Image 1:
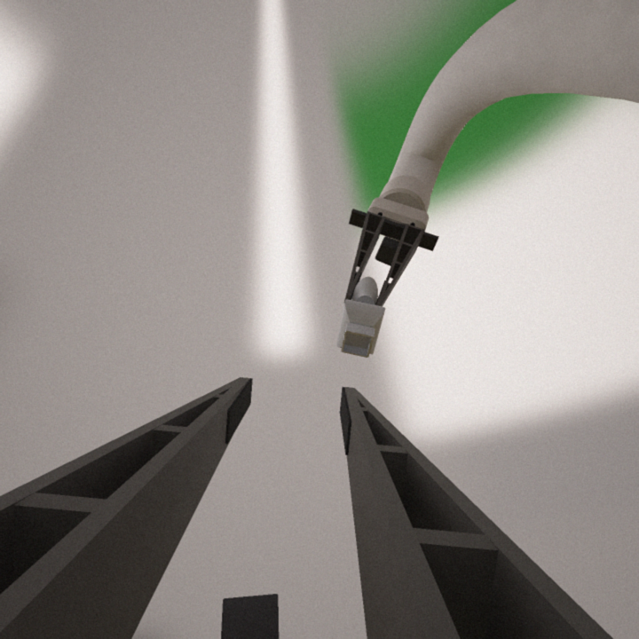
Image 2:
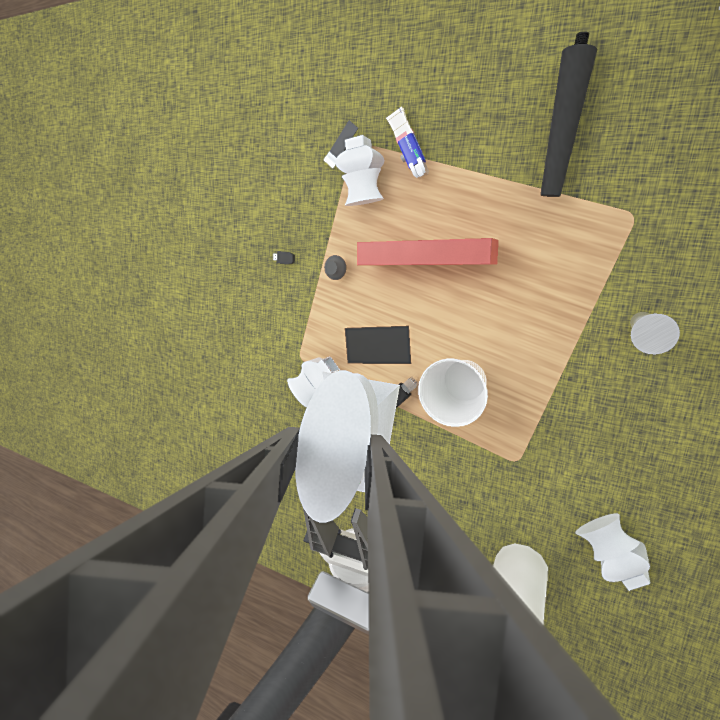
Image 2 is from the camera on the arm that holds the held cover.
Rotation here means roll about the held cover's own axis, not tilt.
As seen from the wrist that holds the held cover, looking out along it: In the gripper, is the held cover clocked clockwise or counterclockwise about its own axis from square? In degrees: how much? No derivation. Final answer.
clockwise, 5°

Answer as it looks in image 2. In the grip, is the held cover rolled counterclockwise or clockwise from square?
clockwise

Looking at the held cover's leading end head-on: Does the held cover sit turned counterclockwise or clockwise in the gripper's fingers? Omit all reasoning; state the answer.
counterclockwise
